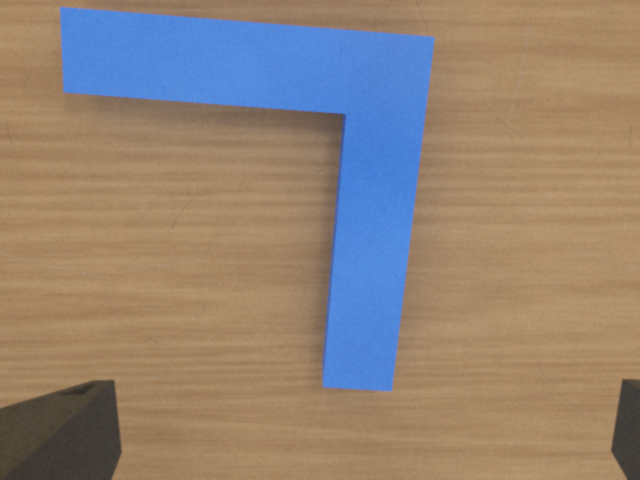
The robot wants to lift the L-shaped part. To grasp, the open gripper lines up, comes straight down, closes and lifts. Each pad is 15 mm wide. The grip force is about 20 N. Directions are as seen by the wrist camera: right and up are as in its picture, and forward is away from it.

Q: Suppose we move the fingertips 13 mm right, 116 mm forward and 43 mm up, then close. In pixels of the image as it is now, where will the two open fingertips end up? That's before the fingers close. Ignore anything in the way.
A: [255, 215] and [497, 215]

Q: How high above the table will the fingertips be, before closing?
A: 16 mm

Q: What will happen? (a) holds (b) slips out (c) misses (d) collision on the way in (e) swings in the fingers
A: a
